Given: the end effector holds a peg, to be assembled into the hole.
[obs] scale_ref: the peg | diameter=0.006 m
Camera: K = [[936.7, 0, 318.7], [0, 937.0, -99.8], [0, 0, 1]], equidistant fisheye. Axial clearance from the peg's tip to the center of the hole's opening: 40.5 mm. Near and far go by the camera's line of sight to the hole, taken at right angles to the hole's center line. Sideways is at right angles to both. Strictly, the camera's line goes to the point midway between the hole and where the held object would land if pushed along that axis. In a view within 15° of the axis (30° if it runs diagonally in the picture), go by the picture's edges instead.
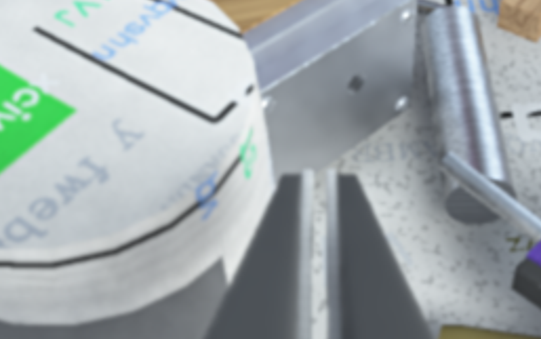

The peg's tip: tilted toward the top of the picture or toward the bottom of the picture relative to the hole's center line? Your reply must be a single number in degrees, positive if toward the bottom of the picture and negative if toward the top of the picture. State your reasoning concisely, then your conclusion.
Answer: Tip at (445, 160)
30 mm back along its center line: (526, 222)
If it were straight, that would be at (528, 215)
The difference has a component of 6.9 px toward the bottom of the picture
At about 3.69 px/mm, that's 6.9 / 3.69 = 1.9 mm
Its back end leans asin(1.9 / 30) = 4° that way, so its tip points toward the top of the picture
Answer: -4

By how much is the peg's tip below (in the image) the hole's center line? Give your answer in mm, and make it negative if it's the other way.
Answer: 4.0

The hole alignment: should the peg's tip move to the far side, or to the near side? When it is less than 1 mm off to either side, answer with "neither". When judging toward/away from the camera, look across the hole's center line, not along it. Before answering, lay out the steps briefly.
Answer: Tip at (445, 160), hole at (356, 83)
Gap along the axis ≈ 40.5 mm
Pushed straight in, it lands at (346, 92)
Its miss has a component of 3.4 px to the near side
Scale that way ≈ 1.69 px/mm
Offset = 3.4 / 1.69 = 2.0 mm
Answer: Far side
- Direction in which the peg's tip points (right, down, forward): [-0.68, -0.46, 0.57]
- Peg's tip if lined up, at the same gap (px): (456, 150)
